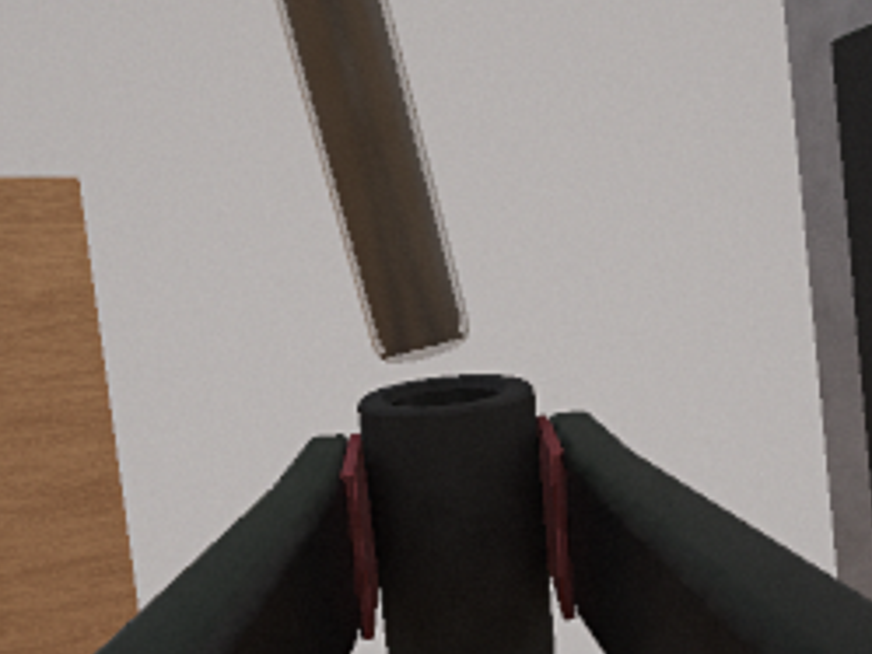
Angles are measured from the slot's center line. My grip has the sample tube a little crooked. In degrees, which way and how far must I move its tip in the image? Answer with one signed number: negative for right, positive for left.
9°

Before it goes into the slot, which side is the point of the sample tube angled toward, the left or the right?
It's angled toward the right.

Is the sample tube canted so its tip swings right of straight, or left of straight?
Right

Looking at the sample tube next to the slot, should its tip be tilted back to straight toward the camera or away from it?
Its tip should be tilted back toward the camera.

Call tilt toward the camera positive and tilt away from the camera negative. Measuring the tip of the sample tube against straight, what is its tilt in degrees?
-5°

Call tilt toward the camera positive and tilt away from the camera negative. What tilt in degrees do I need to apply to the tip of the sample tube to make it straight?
+5°

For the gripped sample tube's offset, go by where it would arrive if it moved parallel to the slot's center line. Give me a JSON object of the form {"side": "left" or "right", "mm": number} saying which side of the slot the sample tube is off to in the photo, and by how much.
{"side": "left", "mm": 2}

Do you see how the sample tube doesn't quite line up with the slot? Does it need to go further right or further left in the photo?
It needs to go further right.

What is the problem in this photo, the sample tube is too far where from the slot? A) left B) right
A
